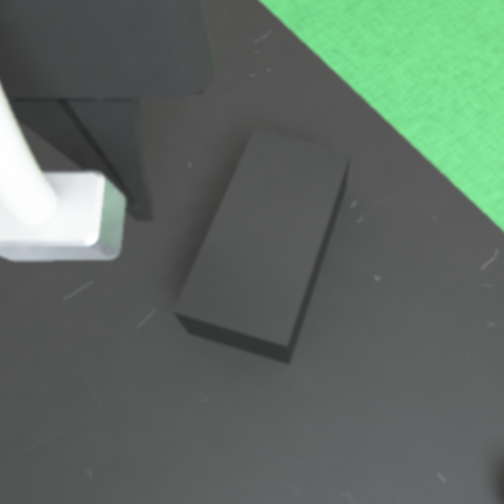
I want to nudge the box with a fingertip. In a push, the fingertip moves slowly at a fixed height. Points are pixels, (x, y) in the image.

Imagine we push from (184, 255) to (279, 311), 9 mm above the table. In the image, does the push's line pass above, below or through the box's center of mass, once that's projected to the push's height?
Below it

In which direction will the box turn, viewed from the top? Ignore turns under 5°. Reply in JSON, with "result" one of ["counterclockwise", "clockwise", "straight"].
{"result": "counterclockwise"}
